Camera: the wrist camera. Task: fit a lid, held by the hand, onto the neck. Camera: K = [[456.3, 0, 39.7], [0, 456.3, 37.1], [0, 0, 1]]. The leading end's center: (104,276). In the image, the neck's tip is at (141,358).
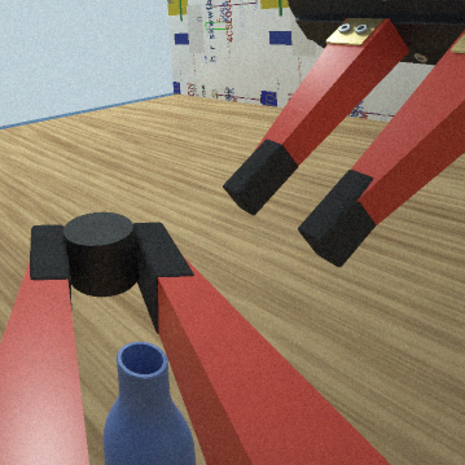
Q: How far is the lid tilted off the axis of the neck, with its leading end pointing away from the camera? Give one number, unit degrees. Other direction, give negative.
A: +1

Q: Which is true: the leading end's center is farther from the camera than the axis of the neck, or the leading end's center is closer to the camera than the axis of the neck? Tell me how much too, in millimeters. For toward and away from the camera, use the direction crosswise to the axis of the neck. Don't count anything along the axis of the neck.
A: Closer, 1.4 mm

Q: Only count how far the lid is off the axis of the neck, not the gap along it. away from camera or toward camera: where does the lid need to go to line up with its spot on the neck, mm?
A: away from camera, 1.4 mm

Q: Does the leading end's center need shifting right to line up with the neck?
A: Yes

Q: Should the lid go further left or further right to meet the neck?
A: right

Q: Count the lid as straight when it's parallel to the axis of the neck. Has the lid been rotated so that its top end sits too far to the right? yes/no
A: no

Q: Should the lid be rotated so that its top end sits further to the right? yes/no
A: yes
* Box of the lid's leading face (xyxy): [69, 257, 139, 297]
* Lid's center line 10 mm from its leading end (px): (99,239)
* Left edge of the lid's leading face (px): (69,277)
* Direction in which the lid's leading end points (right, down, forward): [0.14, 0.99, 0.05]
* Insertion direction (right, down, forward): [0.08, 1.00, 0.03]
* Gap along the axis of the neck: 23.1 mm
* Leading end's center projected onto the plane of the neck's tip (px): (110,361)
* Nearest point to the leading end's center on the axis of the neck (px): (135,273)
